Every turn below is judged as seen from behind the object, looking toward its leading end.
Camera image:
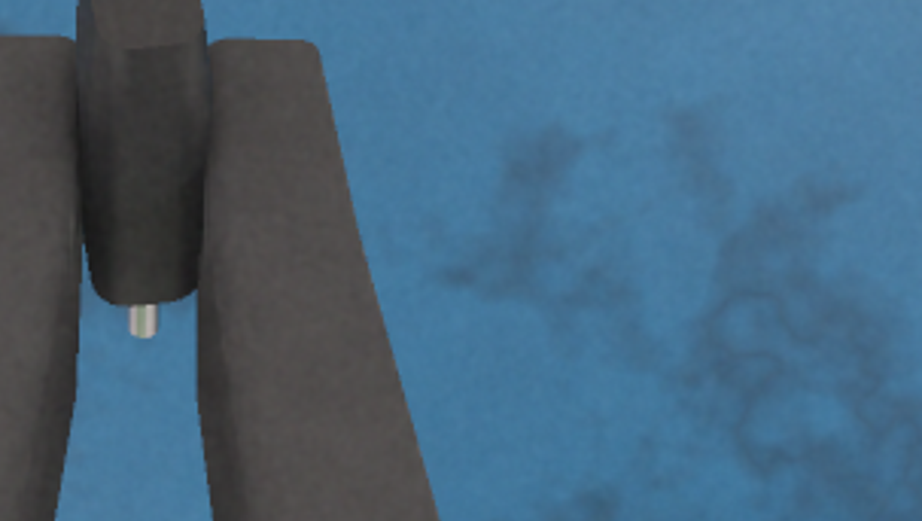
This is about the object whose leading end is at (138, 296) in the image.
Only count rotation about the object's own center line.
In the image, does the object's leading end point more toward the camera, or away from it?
Away
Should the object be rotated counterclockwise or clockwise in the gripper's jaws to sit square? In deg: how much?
Clockwise, 9 degrees
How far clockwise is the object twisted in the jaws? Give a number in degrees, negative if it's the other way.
-9
